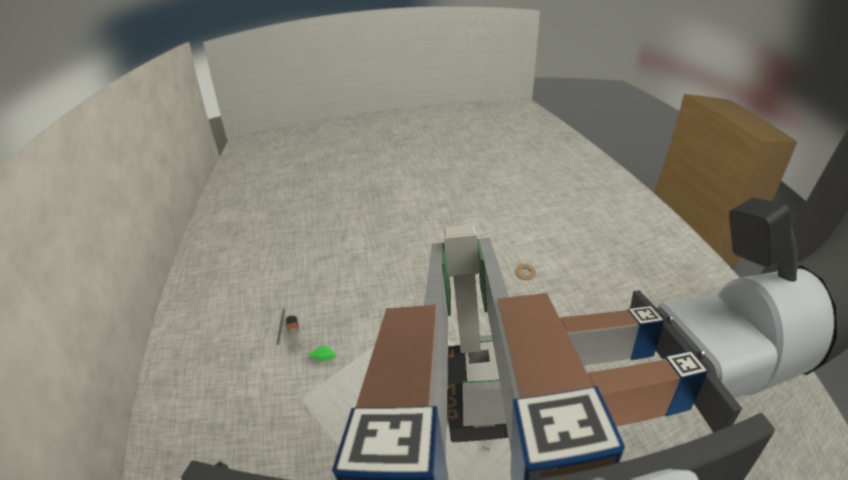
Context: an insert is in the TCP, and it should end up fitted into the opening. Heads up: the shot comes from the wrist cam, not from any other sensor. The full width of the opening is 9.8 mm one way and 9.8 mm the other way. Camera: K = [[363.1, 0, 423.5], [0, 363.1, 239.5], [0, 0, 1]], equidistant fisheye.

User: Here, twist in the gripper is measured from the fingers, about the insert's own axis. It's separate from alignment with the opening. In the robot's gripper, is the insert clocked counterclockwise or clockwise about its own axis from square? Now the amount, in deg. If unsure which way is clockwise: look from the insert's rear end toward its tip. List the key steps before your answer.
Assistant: Across its tip, its midline runs from (460, 347) to (480, 345)
Square in the fingers, that would run from (460, 347) to (480, 345)
So it's rolled about 0°
Final answer: 0°
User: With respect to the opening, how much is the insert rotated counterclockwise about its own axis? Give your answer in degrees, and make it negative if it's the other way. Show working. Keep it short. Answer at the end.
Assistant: Across its tip, its midline runs from (460, 347) to (480, 345)
Matched to the opening, that would run from (460, 347) to (480, 345)
So it's rolled about 0°
Final answer: 0
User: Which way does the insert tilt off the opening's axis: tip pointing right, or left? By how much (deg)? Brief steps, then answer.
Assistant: Tip at (470, 346)
50 mm back along its center line: (461, 249)
If it were straight, that would be at (463, 250)
The difference has a component of 1.5 px left
At about 2.36 px/mm, that's 1.5 / 2.36 = 0.6 mm
Its rear end leans asin(0.6 / 50) = 1° that way, so its tip points right
Final answer: right, 1°
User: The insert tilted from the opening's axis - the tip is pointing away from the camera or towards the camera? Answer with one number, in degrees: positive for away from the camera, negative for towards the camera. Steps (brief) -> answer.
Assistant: If it were straight, the insert would be seen about 53° from end-on
It's seen about 54° from end-on
Its rear end leans 54 - 53 = 1° away from the camera, so its tip points towards the camera
Final answer: -1
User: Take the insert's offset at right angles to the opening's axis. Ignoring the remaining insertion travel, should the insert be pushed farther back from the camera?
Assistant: No.
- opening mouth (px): (478, 356)
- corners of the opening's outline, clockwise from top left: (467, 350), (487, 349), (489, 361), (468, 363)
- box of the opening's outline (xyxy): [467, 349, 489, 363]
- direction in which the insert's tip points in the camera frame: [0.13, 0.94, 0.31]
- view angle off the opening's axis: 52°
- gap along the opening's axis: 1.3 mm
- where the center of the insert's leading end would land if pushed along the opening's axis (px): (470, 348)
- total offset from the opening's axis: 7.3 mm
